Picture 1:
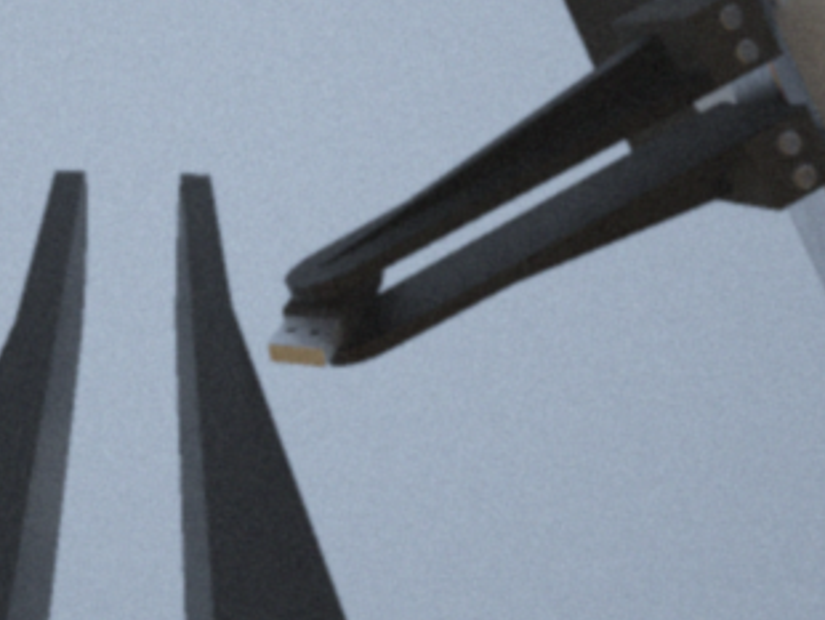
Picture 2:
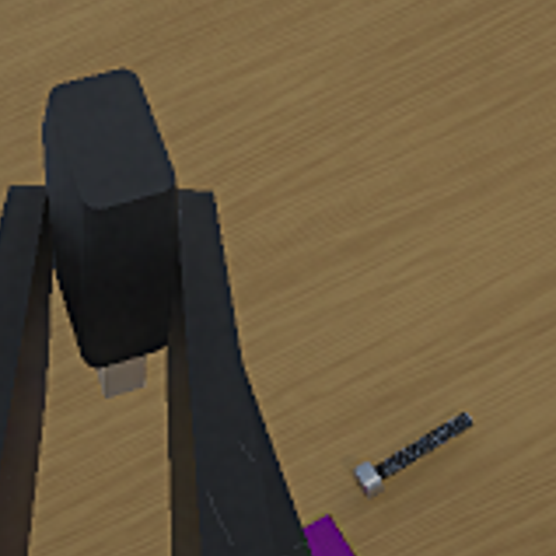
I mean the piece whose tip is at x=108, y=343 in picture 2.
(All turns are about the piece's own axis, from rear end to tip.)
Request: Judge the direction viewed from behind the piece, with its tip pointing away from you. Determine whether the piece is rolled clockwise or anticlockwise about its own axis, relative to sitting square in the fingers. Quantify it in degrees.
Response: Anticlockwise, 19°
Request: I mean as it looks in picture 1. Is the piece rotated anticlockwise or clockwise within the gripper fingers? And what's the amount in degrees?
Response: Clockwise, 19°
